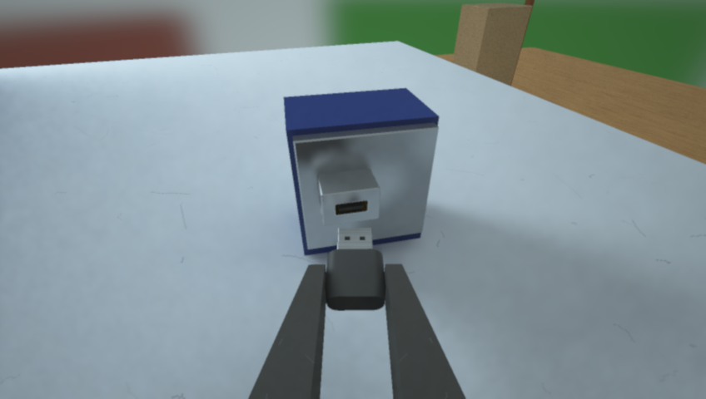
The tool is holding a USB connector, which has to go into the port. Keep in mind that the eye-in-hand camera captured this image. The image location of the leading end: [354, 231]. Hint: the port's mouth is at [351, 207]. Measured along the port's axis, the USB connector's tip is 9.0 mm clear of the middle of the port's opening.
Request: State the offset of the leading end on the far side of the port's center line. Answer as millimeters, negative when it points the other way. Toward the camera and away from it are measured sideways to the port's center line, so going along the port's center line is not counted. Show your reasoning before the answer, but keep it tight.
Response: Leading end at [354, 231], port at [351, 207]
Gap along the axis ≈ 9.0 mm
Pushed straight in, it lands at [350, 217]
Its miss has a component of 8.4 px to the far side
Scale that way ≈ 1.99 px/mm
Offset = 8.4 / 1.99 = 4.2 mm
Answer: 4.2
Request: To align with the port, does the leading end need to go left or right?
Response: right
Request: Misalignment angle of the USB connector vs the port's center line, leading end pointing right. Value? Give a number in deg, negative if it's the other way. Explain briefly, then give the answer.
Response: Leading end at [354, 231]
30 mm back along its center line: [355, 302]
If it were straight, that would be at [375, 299]
The difference has a component of 20.1 px left
At about 3.42 px/mm, that's 20.1 / 3.42 = 5.9 mm
Its tail end leans asin(5.9 / 30) = 11° that way, so its leading end points right
Answer: 11
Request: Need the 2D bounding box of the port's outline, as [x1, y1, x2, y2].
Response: [334, 200, 367, 215]
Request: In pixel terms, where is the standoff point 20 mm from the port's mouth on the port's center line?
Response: [363, 243]
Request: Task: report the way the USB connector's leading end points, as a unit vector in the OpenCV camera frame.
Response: [0.00, -0.60, 0.80]
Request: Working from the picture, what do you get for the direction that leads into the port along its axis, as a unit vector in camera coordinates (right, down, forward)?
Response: [-0.20, -0.57, 0.80]
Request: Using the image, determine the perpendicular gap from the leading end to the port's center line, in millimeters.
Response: 4.5
